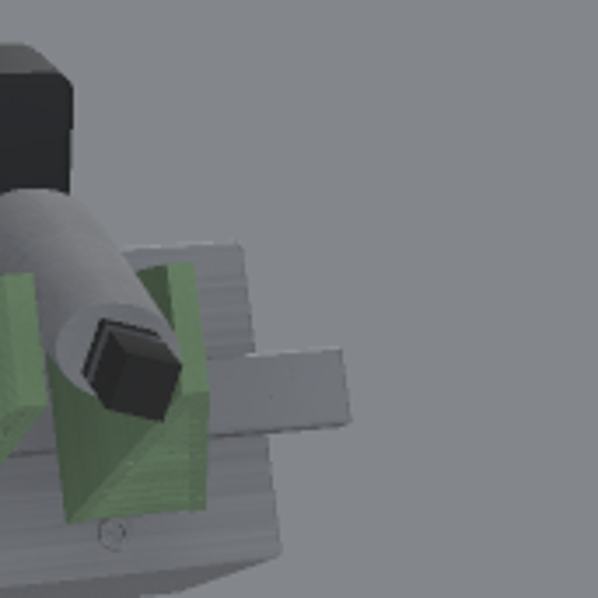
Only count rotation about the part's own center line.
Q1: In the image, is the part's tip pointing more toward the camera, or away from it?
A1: Toward
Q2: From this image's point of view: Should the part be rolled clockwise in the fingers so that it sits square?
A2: No
